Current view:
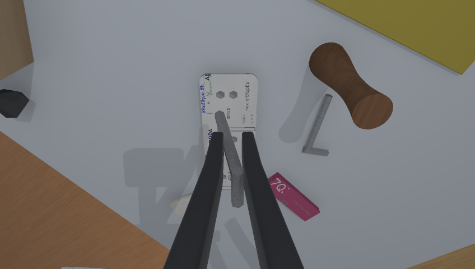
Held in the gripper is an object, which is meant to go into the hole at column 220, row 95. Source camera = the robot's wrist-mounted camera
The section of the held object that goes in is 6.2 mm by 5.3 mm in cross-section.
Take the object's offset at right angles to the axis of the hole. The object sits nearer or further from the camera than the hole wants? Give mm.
Nearer, 8.3 mm.
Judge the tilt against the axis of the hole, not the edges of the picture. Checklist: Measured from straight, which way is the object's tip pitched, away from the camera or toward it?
The tip is pitched 3° toward the camera.
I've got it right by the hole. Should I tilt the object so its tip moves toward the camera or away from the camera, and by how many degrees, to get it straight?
Tip away from the camera, 3°
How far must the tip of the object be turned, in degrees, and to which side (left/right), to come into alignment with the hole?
11 degrees, right
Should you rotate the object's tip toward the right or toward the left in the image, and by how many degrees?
Toward the right, 11°
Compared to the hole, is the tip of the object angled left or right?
Left.
